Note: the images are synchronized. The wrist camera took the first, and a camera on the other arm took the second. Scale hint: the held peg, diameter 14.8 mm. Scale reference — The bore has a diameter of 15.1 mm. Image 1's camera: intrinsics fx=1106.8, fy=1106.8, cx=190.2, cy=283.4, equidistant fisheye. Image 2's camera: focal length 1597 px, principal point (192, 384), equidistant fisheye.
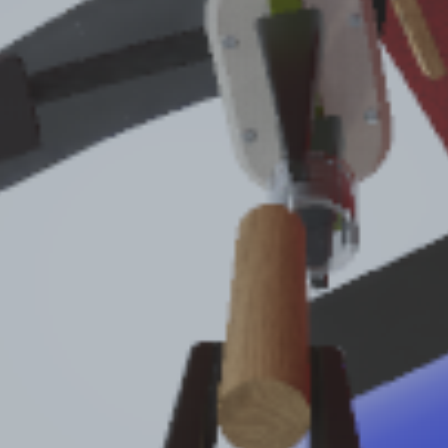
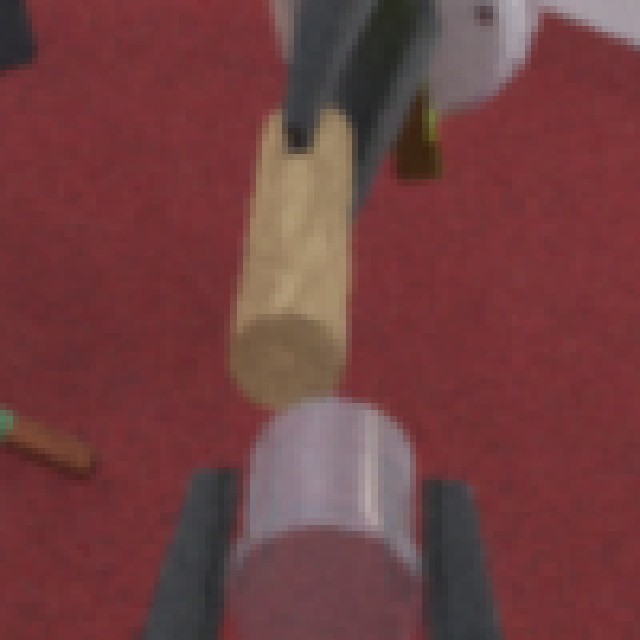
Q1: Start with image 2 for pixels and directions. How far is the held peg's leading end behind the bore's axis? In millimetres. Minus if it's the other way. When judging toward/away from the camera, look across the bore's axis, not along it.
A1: -8.5
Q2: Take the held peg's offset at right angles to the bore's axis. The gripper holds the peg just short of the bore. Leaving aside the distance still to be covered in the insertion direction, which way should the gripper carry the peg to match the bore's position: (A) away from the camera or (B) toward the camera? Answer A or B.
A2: A
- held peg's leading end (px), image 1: (271, 235)
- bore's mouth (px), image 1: (315, 237)
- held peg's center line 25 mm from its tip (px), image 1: (269, 287)
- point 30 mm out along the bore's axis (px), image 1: (318, 298)
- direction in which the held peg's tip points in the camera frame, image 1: [0.08, -0.44, 0.89]
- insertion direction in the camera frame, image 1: [0.08, -0.44, 0.89]
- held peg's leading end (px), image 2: (286, 362)
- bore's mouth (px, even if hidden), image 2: (332, 463)
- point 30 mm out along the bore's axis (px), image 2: (338, 343)
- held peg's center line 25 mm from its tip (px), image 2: (295, 271)
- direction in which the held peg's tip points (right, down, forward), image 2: [-0.10, 0.53, -0.84]
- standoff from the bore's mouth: 9.7 mm
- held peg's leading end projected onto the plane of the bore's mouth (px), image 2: (282, 402)
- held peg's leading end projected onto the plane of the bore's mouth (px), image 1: (271, 217)
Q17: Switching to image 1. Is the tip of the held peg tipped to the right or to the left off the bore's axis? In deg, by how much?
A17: 0°
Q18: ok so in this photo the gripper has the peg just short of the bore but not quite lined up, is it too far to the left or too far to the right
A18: too far to the left
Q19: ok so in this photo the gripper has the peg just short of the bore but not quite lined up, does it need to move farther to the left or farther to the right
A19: farther to the right
